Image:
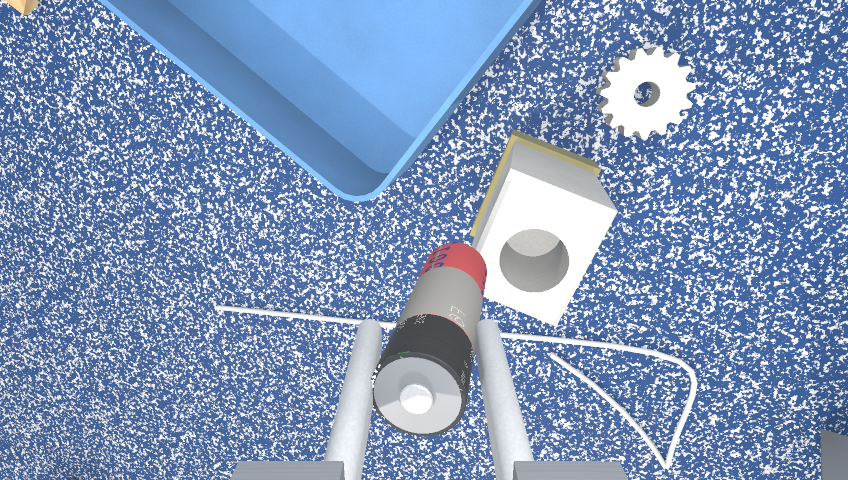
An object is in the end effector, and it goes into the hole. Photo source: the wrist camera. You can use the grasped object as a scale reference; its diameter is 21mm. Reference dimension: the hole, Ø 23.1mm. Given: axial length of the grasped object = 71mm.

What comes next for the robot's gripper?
Shift the object 25.2 mm right and 5.9 mm towards the camera. Then guide it straight in.

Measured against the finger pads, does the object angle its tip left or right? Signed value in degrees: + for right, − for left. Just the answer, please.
9.8

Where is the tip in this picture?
[456, 271]

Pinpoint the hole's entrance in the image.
[533, 261]

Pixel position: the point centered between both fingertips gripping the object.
[428, 336]

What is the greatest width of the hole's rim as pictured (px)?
70 px

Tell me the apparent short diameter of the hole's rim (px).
64 px

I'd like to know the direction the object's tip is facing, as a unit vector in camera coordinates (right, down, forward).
[0.18, -0.32, 0.93]

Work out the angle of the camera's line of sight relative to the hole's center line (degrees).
21.0 degrees

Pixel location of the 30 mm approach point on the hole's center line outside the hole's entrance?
[535, 299]

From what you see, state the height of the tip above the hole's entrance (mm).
5.2 mm

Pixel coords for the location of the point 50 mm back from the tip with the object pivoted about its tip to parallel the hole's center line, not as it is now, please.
[430, 347]

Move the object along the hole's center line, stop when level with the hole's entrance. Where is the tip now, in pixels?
[457, 265]
